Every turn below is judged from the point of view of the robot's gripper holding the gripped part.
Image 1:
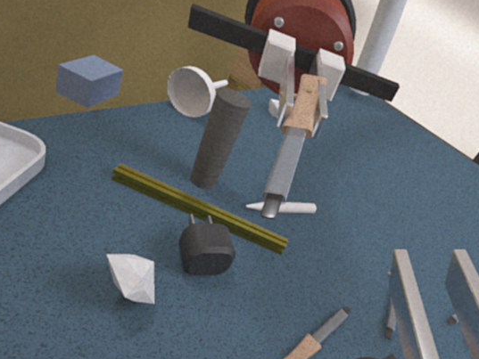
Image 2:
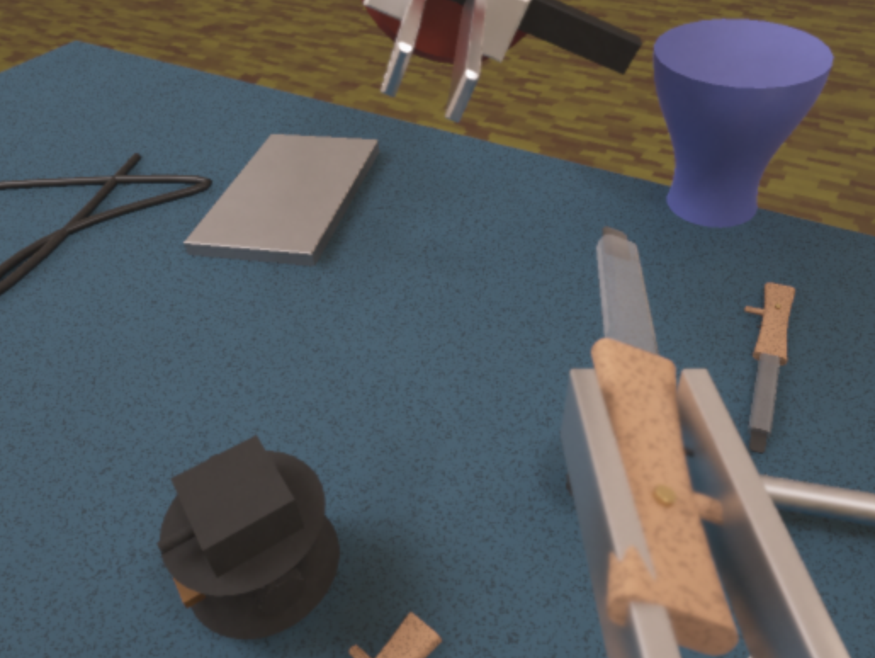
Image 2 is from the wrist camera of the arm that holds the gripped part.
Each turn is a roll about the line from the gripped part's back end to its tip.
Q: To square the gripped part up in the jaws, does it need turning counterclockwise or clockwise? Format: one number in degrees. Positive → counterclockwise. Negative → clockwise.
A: 16.9
